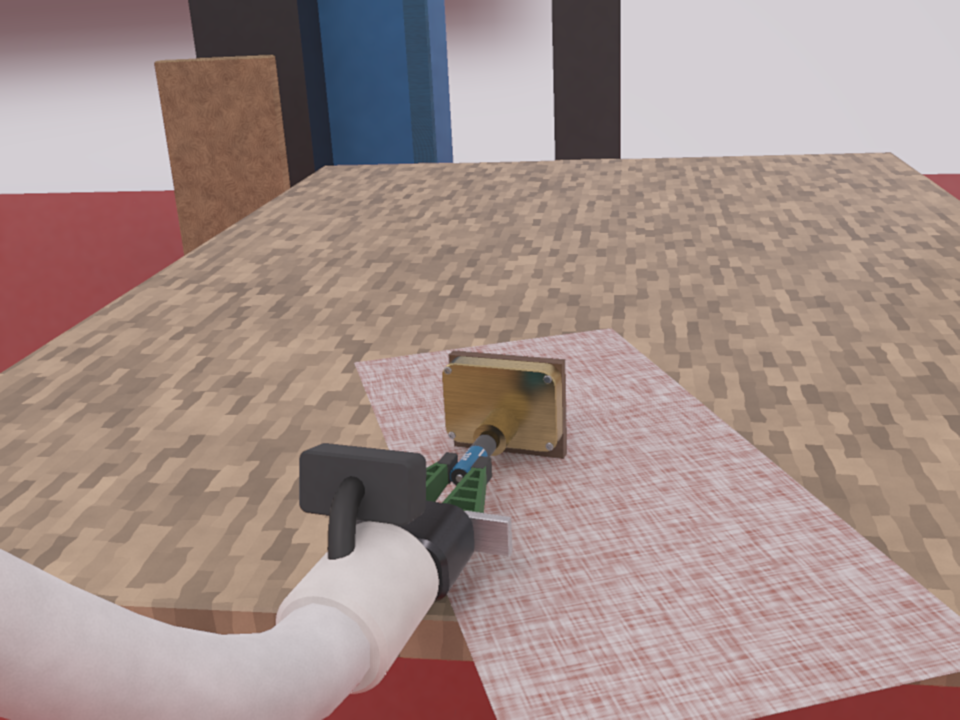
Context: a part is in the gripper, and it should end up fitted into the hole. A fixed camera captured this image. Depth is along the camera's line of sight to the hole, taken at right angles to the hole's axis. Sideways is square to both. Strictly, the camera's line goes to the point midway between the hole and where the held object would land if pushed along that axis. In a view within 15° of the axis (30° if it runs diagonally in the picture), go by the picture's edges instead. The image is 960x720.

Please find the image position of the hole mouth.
[489, 440]
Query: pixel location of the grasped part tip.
[486, 444]
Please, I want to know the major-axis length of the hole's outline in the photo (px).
22 px
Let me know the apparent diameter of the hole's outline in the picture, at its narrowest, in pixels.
18 px
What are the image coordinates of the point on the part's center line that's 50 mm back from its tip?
[460, 477]
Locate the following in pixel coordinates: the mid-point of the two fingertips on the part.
[468, 464]
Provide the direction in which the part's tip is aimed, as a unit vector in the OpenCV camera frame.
[0.34, -0.35, 0.87]
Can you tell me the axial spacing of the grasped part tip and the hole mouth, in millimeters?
10.0 mm
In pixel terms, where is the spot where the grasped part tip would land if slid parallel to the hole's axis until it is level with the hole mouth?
[491, 438]
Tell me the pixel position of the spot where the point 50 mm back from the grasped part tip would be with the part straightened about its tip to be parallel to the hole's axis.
[459, 477]
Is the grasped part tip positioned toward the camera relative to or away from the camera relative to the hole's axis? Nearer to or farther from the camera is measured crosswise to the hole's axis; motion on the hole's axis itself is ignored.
Toward
